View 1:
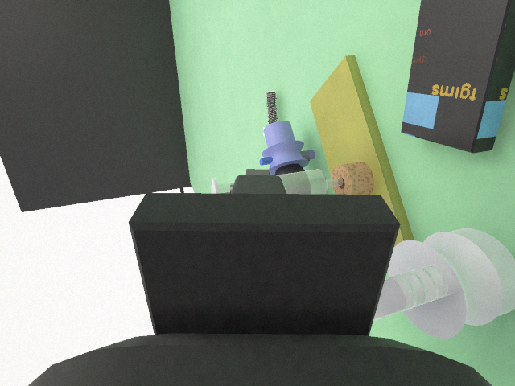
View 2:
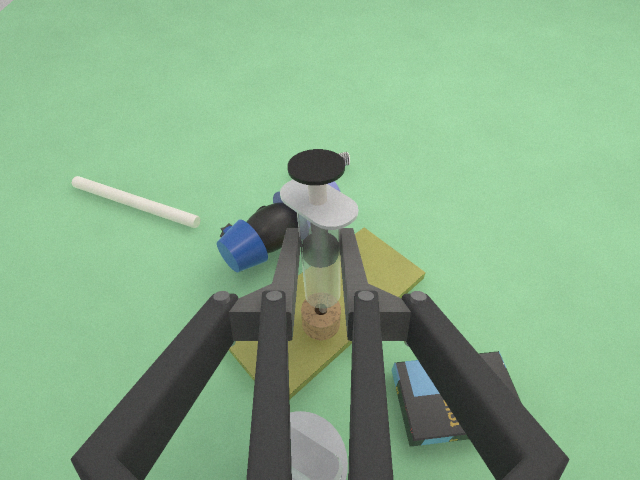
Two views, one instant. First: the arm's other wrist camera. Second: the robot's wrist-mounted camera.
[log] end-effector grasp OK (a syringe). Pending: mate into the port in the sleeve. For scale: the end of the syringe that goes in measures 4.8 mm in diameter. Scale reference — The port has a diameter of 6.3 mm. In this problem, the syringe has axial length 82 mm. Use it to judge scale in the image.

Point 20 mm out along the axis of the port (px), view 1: [307, 188]
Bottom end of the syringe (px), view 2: [323, 309]
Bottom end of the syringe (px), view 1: [341, 181]
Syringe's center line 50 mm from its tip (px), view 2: [319, 233]
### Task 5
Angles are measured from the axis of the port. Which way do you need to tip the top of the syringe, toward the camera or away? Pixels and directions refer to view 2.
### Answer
toward
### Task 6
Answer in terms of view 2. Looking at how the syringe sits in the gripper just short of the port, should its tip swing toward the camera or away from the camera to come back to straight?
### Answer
Its tip should swing 5° away from the camera.
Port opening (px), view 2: [321, 309]
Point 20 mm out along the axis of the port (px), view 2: [321, 285]
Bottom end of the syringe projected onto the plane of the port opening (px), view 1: [341, 181]
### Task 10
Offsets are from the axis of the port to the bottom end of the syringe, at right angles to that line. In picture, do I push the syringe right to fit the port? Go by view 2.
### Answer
No
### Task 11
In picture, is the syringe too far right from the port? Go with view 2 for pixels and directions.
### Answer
Yes
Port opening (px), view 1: [341, 183]
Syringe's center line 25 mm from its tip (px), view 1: [296, 188]
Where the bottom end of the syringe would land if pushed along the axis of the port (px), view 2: [323, 309]
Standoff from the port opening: 0.3 mm
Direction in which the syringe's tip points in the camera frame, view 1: [0.97, -0.15, 0.21]
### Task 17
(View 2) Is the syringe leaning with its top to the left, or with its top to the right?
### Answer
Top to the left
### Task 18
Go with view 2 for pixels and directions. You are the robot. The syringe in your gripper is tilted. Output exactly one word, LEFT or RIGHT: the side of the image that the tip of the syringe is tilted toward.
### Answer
RIGHT
